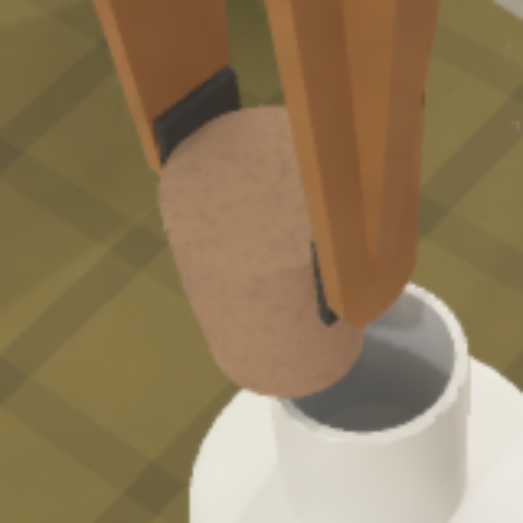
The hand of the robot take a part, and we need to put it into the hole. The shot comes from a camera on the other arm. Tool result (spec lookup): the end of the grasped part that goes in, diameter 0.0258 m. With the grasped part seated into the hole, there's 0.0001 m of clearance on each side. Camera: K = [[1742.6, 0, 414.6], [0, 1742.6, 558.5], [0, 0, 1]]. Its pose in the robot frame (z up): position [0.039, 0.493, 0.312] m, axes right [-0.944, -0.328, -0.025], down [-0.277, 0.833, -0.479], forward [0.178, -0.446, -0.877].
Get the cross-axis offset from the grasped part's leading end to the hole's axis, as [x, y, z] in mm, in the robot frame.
[-10.6, -2.7, 0.0]
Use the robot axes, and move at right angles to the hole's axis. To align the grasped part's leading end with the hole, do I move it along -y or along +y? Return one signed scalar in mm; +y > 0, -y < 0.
-2.7
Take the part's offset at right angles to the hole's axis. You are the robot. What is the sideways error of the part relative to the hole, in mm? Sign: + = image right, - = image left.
-10.7 mm
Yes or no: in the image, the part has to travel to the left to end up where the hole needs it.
No
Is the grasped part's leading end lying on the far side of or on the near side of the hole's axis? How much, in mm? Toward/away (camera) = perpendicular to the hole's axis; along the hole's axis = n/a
2.2 mm to the far side
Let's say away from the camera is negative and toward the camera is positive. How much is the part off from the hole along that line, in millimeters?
-2.2 mm
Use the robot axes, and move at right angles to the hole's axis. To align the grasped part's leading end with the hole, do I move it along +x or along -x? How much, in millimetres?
10.6 mm -x
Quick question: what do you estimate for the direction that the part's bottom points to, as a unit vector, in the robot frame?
[0.00, 0.00, -1.00]
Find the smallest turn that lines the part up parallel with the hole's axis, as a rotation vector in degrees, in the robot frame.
[0, 0, 0]
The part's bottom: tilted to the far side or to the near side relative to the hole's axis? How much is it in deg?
0°
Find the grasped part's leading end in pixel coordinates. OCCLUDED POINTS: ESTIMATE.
(287, 333)
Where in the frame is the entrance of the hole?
(365, 356)
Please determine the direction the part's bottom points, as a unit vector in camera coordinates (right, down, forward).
[0.02, 0.48, 0.88]
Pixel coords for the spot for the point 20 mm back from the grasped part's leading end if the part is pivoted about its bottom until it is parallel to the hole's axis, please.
(274, 244)
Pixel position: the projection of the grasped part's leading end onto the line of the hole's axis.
(363, 337)
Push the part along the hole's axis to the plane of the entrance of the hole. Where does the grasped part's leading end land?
(290, 352)
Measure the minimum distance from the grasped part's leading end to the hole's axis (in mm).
10.9
